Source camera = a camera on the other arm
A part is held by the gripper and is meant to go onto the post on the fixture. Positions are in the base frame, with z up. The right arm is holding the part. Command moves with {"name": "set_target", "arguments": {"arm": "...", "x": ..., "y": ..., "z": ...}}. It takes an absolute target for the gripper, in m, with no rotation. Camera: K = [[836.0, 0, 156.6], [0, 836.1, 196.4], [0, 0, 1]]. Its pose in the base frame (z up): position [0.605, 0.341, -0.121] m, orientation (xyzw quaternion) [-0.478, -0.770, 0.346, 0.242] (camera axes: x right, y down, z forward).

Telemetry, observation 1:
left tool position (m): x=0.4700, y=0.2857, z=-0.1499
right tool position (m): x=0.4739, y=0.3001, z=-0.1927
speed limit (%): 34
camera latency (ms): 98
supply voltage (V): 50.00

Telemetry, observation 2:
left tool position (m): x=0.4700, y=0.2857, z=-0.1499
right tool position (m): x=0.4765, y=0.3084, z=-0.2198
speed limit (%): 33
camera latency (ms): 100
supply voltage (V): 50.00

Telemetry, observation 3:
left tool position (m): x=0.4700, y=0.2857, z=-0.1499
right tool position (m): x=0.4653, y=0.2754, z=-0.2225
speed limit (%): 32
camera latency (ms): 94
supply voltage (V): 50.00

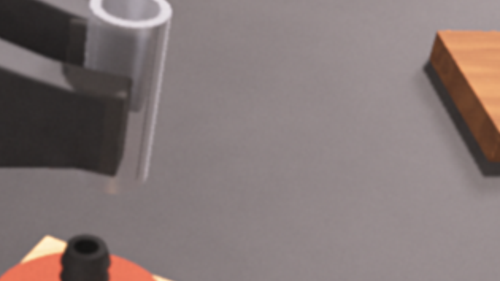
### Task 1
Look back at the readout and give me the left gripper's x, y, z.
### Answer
x=0.4700, y=0.2857, z=-0.1499
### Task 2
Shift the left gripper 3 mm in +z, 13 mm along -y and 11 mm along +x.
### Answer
{"name": "set_target", "arguments": {"arm": "left", "x": 0.4810, "y": 0.2727, "z": -0.1469}}
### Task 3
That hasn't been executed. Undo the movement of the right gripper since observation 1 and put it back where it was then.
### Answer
{"name": "set_target", "arguments": {"arm": "right", "x": 0.4739, "y": 0.3001, "z": -0.1927}}
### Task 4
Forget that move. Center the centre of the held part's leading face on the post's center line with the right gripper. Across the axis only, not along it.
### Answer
{"name": "set_target", "arguments": {"arm": "right", "x": 0.4784, "y": 0.2766, "z": -0.2209}}
